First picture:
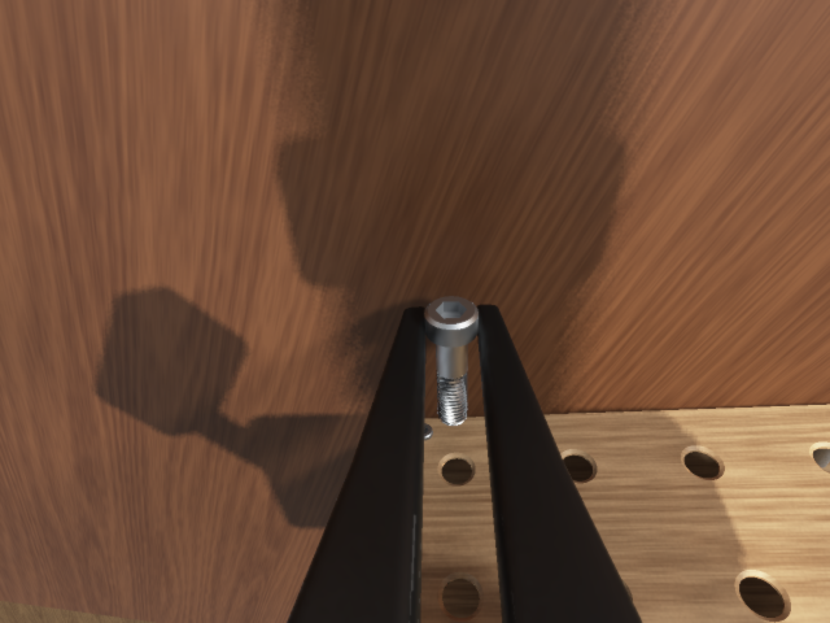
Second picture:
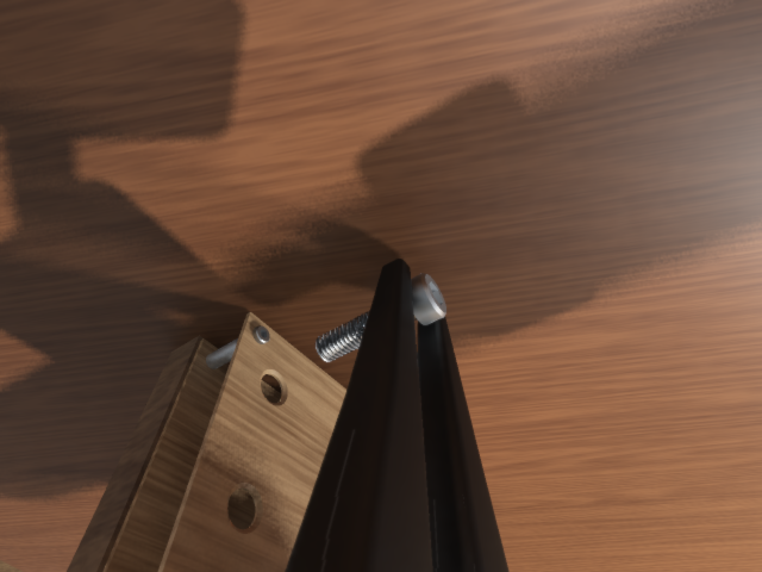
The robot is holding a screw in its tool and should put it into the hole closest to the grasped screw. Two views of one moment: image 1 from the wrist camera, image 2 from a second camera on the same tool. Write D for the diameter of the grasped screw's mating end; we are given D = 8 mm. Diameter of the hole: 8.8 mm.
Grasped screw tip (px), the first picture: (452, 415)
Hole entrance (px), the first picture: (456, 468)
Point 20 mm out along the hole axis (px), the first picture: (452, 426)
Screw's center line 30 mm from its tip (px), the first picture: (451, 329)
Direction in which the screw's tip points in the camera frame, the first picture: [0.05, 0.80, 0.60]
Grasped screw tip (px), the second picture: (323, 349)
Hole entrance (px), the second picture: (274, 387)
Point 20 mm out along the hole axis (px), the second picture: (327, 361)
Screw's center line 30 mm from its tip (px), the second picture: (416, 303)
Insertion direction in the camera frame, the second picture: [-0.81, 0.43, 0.40]
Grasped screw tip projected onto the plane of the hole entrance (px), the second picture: (277, 372)
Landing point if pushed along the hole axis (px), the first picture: (455, 452)
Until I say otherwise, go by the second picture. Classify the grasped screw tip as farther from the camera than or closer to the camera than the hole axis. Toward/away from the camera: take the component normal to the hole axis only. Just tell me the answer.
Farther
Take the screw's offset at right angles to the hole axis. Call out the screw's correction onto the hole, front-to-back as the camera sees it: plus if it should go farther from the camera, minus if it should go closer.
-4.0 mm
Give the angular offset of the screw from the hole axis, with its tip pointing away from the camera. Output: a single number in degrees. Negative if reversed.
-4.4
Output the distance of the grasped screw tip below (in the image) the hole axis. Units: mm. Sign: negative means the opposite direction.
-3.4
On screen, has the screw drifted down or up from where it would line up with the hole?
Up
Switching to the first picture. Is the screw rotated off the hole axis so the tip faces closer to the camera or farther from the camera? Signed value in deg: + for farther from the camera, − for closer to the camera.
-3.5
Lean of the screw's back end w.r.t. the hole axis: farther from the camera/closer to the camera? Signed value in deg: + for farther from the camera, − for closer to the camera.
3.5
